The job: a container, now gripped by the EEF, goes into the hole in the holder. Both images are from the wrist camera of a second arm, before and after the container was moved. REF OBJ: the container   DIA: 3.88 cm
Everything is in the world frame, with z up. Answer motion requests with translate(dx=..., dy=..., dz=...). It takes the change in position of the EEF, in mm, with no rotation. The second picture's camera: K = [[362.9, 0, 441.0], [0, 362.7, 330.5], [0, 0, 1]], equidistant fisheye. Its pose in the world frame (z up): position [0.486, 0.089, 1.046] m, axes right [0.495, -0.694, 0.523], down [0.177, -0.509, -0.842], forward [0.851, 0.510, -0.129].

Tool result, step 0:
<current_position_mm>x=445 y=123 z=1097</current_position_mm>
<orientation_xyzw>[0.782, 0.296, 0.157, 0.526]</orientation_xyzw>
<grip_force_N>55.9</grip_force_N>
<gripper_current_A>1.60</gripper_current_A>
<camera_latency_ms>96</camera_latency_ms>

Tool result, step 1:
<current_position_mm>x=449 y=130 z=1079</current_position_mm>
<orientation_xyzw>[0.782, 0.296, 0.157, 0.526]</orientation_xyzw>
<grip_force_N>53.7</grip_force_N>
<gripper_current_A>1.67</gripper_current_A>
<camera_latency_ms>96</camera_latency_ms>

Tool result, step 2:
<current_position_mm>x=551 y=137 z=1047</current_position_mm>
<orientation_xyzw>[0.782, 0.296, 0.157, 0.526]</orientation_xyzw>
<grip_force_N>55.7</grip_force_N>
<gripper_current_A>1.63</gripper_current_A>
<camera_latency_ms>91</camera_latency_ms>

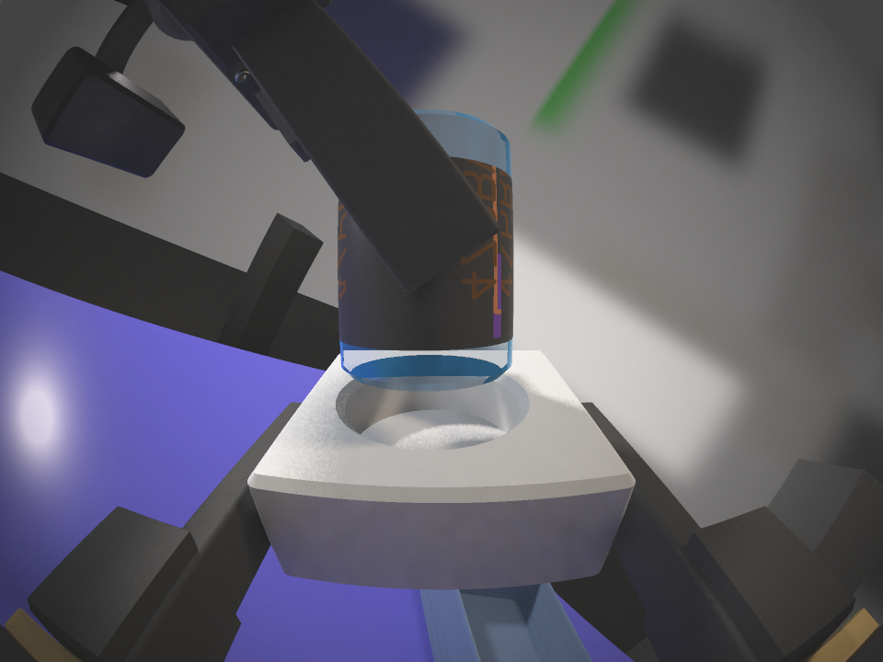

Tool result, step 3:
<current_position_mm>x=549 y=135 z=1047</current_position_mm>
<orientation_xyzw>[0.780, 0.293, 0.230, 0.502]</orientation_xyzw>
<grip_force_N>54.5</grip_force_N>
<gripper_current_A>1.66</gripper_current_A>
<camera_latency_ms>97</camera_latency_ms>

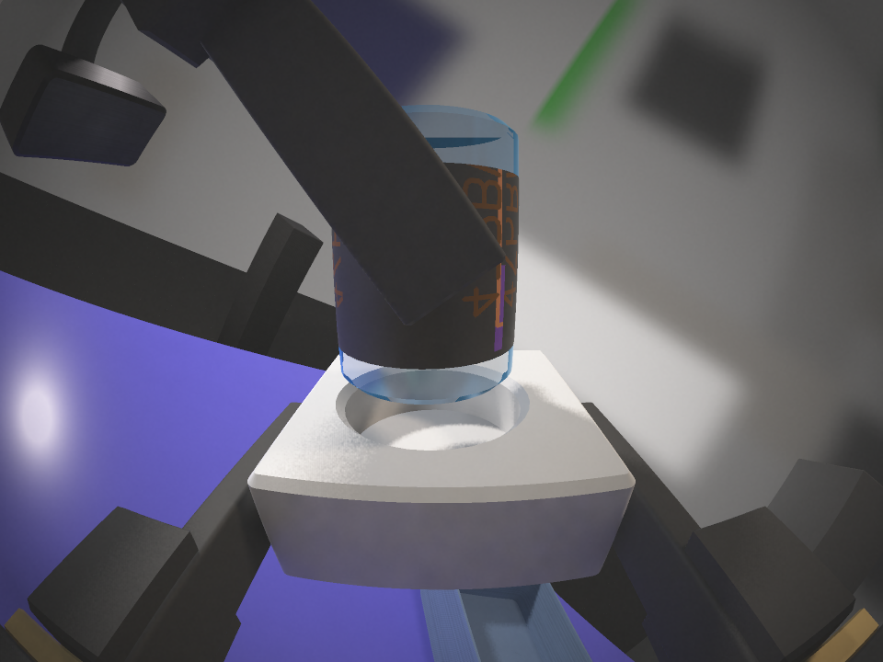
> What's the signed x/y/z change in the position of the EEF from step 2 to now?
x=-2 y=-2 z=0
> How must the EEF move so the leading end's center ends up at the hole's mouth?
translate(dx=4, dy=-3, dz=-5)
